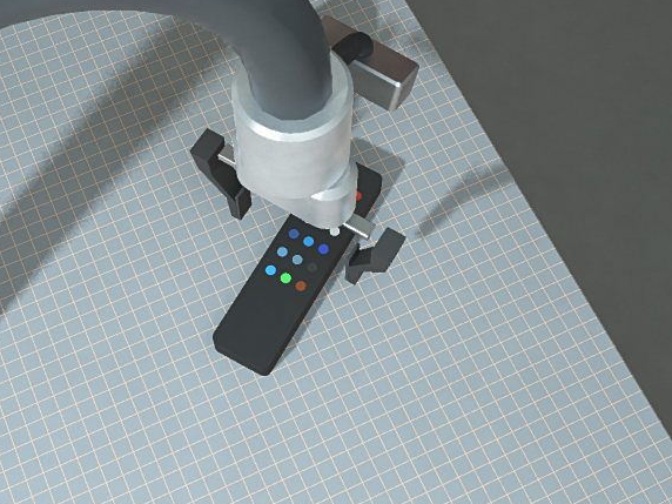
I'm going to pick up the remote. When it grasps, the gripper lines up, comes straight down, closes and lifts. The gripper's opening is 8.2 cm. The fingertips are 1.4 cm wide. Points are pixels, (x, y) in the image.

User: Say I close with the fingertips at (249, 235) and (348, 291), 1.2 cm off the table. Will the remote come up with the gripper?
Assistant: Yes
